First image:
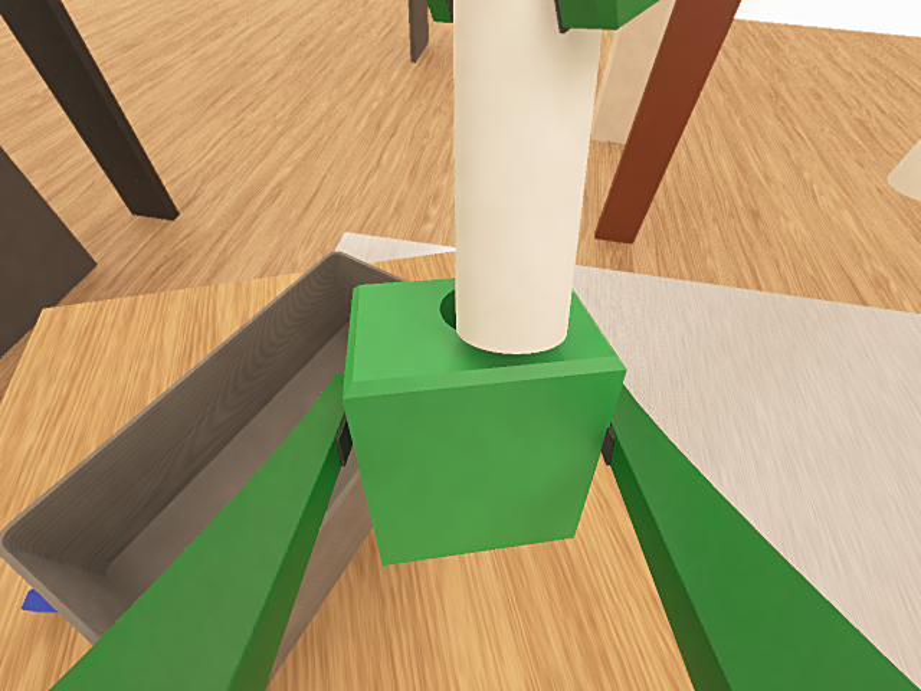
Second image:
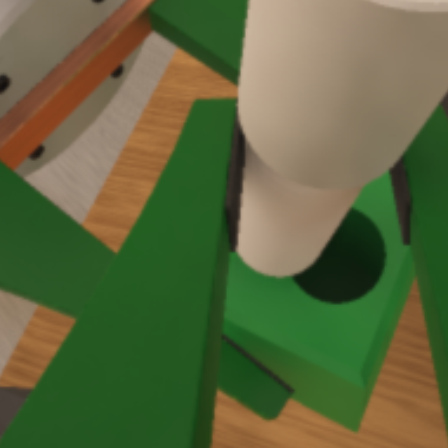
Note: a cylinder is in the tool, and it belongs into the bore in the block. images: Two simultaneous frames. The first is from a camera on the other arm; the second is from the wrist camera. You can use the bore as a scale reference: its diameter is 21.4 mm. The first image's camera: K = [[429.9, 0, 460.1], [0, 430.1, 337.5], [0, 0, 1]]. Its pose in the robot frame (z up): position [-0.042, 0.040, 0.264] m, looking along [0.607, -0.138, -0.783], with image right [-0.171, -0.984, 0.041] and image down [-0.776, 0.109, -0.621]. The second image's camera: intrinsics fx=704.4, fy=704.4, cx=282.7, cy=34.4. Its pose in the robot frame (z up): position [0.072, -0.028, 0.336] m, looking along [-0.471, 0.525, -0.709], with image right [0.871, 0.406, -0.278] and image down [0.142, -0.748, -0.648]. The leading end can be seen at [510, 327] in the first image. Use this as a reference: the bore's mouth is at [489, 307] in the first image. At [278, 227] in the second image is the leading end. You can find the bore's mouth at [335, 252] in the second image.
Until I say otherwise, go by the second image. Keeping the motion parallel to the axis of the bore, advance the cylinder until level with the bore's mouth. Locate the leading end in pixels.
[279, 233]

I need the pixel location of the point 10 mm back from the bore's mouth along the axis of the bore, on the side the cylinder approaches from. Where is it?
[335, 234]

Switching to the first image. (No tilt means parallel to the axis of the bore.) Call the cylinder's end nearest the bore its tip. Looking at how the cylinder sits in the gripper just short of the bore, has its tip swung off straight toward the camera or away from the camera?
Its tip has swung 11° toward the camera.

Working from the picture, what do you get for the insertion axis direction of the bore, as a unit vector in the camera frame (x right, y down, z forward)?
[0.00, 0.79, 0.61]

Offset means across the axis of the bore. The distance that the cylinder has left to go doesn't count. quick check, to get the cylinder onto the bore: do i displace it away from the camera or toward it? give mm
away from the camera, 11.9 mm

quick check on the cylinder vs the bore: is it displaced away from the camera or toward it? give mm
toward the camera, 11.9 mm

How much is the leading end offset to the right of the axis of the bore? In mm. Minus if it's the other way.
4.4

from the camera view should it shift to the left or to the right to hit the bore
to the left

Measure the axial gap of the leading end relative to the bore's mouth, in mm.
3.7

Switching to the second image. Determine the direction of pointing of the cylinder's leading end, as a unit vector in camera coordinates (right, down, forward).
[-0.11, 0.50, 0.86]

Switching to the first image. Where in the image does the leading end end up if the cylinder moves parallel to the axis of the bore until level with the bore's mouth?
[509, 343]

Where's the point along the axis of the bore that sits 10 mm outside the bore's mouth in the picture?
[491, 265]

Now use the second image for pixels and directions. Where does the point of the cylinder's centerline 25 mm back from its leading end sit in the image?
[292, 190]

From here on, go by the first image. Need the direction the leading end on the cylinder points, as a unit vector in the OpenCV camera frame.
[0.00, 0.90, 0.44]

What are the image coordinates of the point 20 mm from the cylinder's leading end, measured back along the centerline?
[516, 217]
